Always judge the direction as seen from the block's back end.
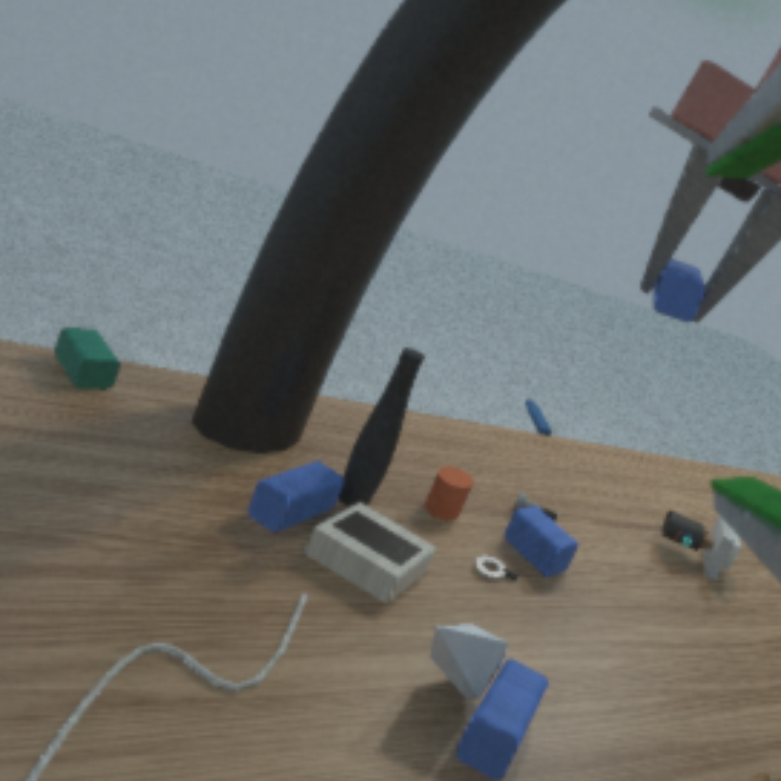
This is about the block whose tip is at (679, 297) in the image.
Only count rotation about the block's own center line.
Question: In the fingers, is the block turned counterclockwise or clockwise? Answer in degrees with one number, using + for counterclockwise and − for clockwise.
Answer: -12
